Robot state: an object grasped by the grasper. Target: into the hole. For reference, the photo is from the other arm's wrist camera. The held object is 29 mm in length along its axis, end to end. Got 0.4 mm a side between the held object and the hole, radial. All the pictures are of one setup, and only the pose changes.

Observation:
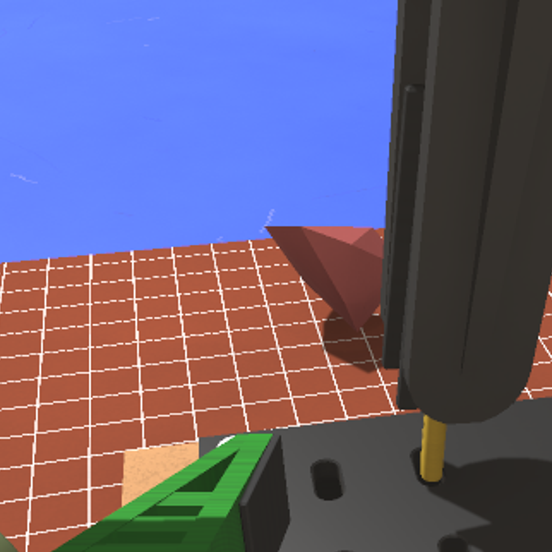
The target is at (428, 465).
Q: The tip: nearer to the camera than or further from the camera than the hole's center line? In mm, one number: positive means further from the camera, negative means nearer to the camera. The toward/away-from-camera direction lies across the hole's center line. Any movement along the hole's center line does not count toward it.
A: -1.7
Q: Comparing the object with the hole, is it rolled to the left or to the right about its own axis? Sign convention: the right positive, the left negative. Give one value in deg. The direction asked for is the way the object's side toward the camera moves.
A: -11
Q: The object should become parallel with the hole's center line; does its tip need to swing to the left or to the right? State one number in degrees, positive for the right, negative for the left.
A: 4
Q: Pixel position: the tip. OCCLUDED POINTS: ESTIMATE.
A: (431, 465)

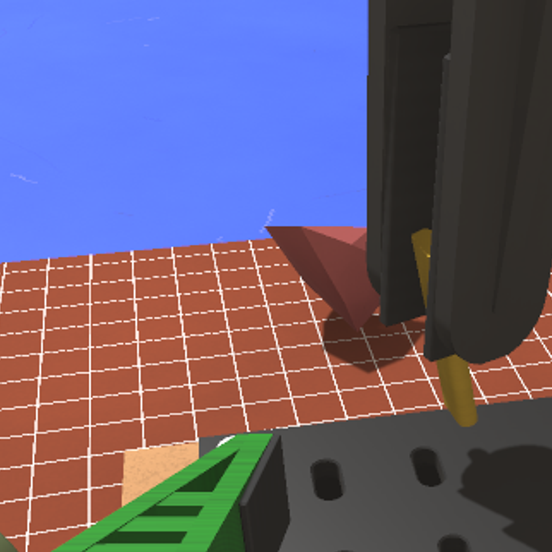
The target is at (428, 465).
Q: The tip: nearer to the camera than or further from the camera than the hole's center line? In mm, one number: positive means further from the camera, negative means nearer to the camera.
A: 3.8
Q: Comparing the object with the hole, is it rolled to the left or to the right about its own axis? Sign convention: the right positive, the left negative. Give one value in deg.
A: 10
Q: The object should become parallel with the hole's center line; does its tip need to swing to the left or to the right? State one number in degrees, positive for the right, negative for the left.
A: -9
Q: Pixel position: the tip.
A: (460, 411)

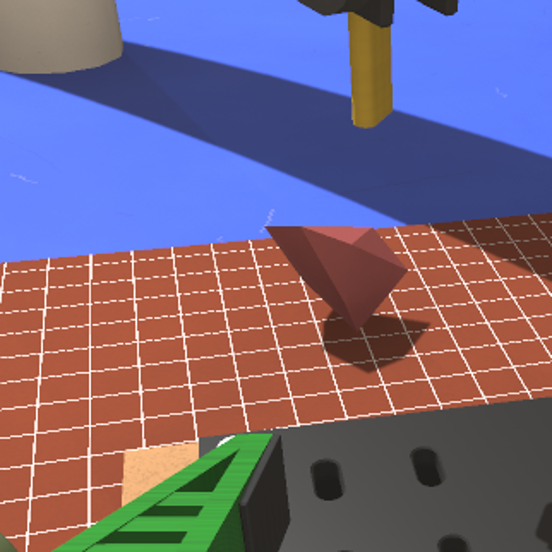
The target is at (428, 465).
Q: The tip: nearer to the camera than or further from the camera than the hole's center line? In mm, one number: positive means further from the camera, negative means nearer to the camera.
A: 9.2
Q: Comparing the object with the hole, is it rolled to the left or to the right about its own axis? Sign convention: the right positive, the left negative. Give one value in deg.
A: -31
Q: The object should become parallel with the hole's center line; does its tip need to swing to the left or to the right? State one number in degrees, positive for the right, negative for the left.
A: 0
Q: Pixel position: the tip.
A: (373, 117)

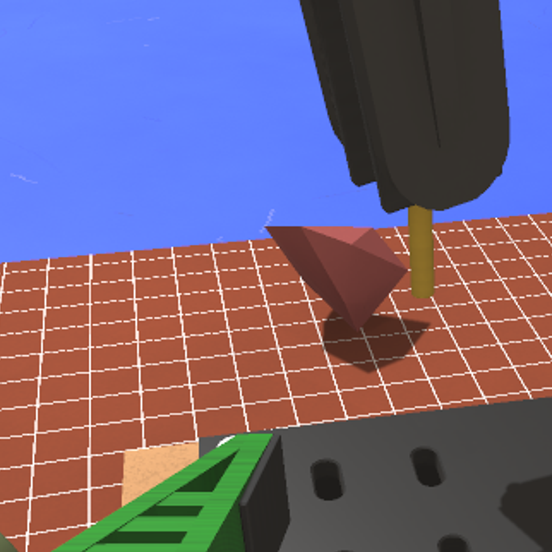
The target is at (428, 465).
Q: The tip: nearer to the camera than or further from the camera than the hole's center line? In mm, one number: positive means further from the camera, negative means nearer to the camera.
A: 3.9
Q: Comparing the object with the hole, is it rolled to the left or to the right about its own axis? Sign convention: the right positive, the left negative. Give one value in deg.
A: -12
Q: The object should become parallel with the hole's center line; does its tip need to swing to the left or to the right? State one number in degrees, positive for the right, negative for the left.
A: -2
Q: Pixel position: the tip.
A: (423, 287)

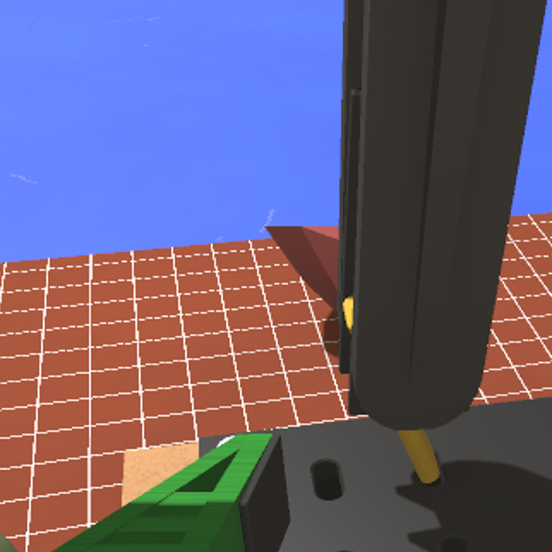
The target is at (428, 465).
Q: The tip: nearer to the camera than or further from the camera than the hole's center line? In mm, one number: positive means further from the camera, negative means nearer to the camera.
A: -1.6
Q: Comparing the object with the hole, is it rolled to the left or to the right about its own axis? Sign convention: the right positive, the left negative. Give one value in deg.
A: -2
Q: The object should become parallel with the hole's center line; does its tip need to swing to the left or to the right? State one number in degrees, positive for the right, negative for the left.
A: -19
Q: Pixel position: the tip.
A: (427, 465)

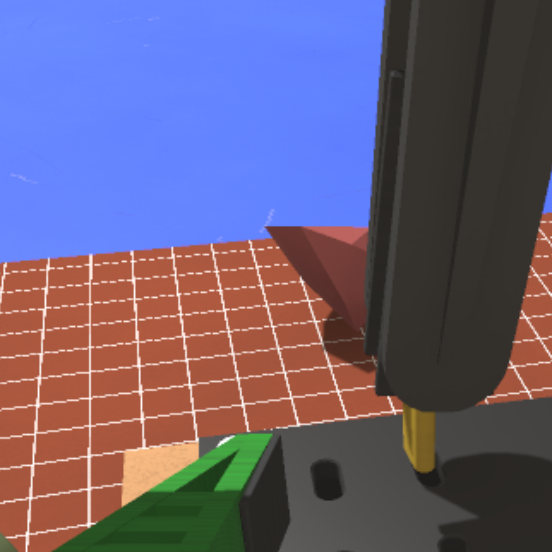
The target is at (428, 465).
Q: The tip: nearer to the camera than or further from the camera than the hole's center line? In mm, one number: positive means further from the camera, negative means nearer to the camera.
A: -0.8
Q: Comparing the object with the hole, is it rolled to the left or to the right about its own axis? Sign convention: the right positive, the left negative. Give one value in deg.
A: 7
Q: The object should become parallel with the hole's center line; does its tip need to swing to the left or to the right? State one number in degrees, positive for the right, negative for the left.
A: 0
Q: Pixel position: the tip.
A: (418, 456)

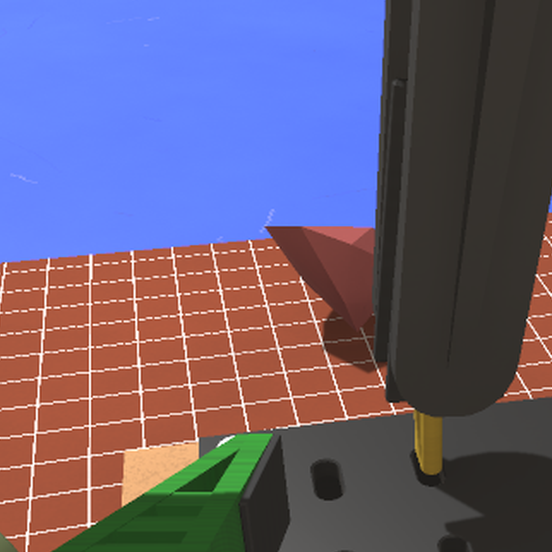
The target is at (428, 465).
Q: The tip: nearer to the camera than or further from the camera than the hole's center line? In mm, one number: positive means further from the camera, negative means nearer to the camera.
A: 0.0
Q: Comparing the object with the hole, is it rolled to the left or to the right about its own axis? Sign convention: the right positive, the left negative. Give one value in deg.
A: 0
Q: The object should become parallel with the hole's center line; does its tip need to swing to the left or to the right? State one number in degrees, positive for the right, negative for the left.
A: 0
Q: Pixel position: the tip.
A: (428, 458)
